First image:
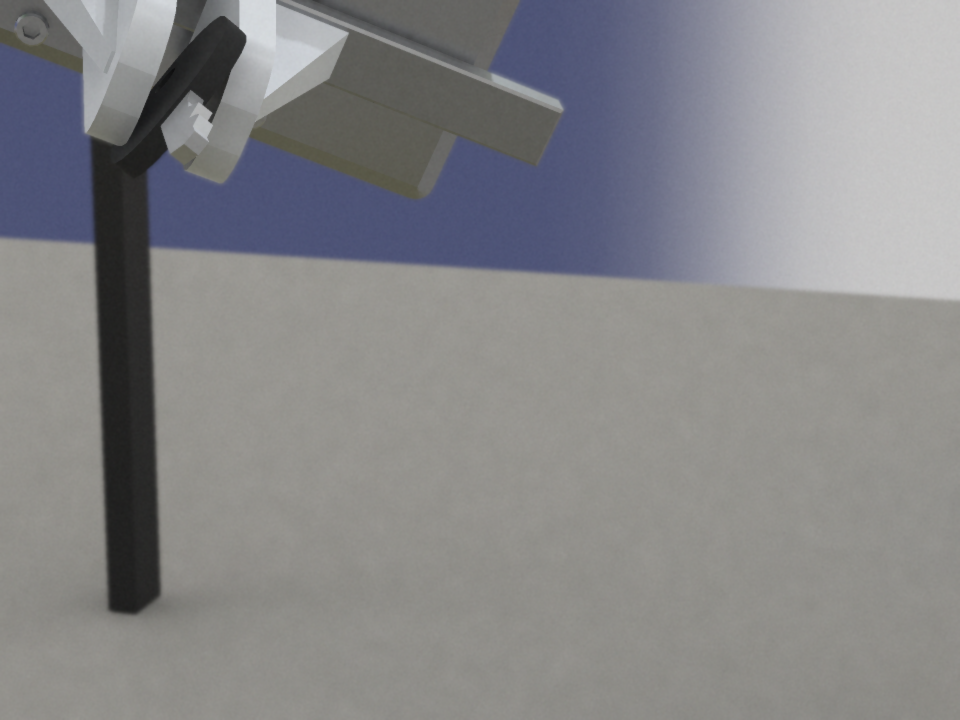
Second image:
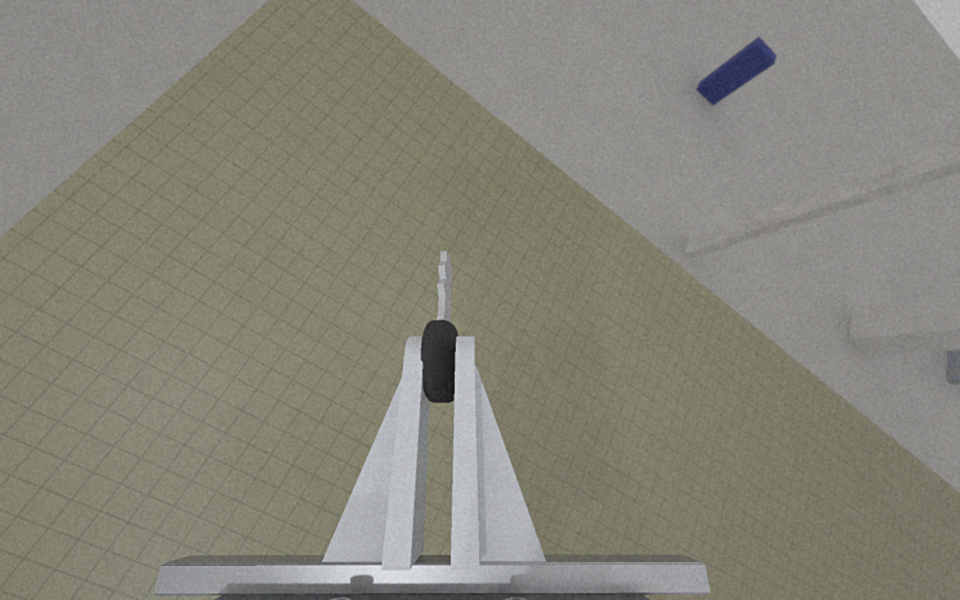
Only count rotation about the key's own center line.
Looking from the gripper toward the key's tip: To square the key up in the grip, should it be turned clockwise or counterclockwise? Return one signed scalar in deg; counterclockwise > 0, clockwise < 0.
-18
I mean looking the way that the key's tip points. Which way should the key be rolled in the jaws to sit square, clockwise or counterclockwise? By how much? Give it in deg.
clockwise, 18°
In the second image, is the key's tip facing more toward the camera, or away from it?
away
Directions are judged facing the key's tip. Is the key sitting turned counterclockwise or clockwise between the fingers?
clockwise
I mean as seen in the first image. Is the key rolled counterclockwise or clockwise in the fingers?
clockwise
